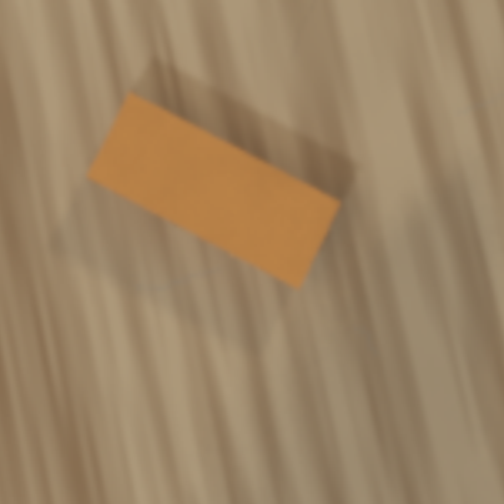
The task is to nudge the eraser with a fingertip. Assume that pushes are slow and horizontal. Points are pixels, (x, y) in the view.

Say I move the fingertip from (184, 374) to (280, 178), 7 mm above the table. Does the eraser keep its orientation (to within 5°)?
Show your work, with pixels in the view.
In the view, it goes mostly up.
The center of mass is at (211, 189).
The push's line passes right of the center of mass.
Pushing up, right of the center of mass, turns it counterclockwise.
Answer: No
